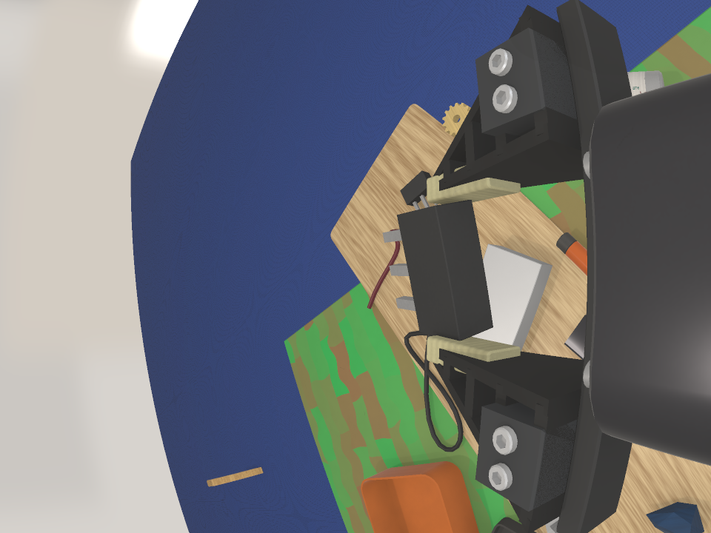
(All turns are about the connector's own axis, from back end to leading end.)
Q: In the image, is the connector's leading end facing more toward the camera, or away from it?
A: Away

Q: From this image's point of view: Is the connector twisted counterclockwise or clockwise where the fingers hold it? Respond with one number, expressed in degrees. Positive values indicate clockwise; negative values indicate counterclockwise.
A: -12.9
